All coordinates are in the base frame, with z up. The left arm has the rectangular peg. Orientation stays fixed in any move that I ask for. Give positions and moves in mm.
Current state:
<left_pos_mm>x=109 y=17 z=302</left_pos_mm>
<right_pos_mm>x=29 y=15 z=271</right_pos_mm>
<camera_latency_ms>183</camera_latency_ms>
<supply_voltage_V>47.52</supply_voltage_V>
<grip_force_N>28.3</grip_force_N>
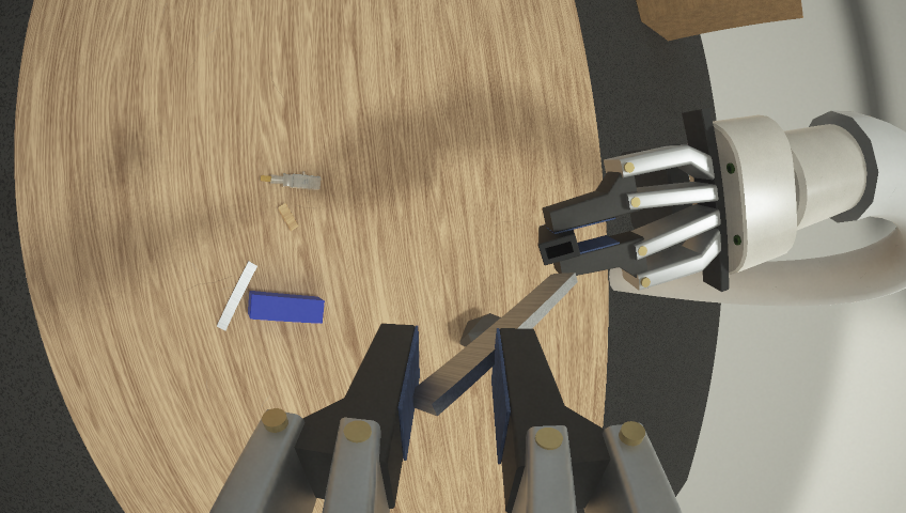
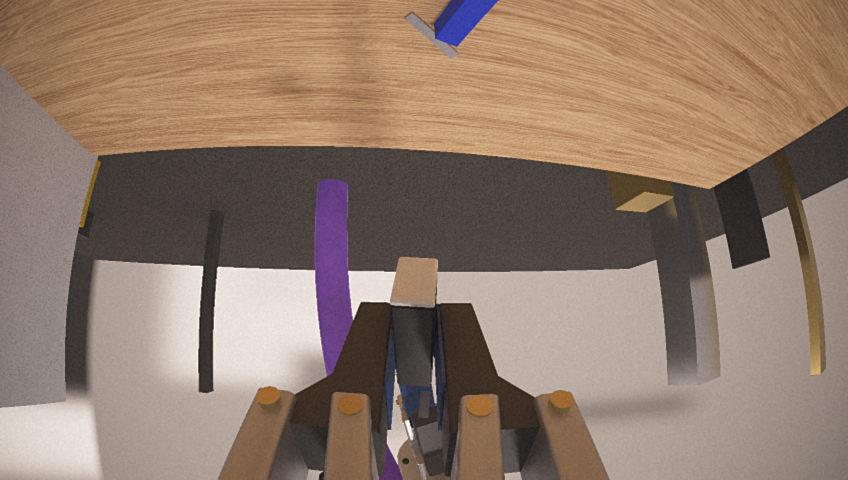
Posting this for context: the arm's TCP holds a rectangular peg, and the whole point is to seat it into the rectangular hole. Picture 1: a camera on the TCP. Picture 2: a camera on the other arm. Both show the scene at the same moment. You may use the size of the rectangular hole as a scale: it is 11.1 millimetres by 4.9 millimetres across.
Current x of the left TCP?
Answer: 109
